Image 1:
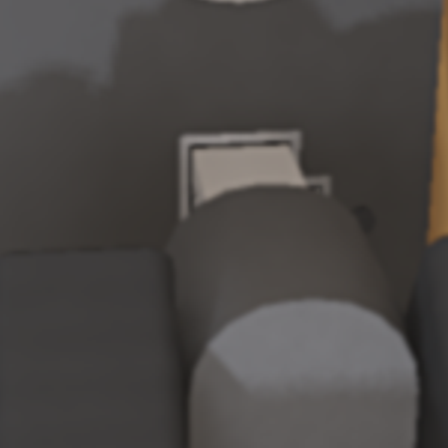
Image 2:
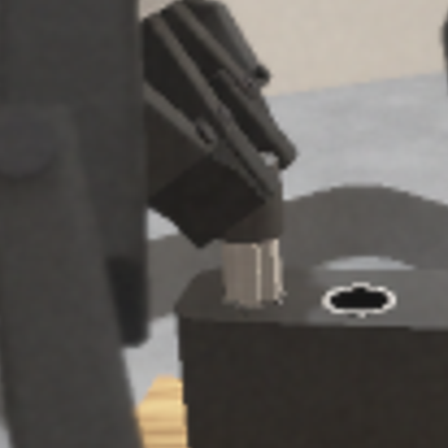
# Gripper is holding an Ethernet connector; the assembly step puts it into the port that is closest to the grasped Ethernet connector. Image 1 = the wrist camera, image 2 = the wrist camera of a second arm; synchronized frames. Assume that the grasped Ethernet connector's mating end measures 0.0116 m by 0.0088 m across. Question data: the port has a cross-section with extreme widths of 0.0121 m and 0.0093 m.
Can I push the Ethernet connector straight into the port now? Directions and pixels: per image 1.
Yes. It's lined up and straight, so guide it straight in.
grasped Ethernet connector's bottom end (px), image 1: [239, 225]
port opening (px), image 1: [239, 225]
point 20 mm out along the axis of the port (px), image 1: [274, 339]
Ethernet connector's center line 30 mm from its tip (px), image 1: [296, 415]
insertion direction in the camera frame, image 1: [-0.01, -0.44, 0.90]
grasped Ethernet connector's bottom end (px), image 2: [254, 296]
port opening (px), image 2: [254, 297]
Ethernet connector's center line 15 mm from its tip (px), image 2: [249, 233]
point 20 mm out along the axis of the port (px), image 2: [247, 213]
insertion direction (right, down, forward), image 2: [0.10, 0.98, 0.15]
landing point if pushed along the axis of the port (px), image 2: [254, 297]
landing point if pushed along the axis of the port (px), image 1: [238, 225]
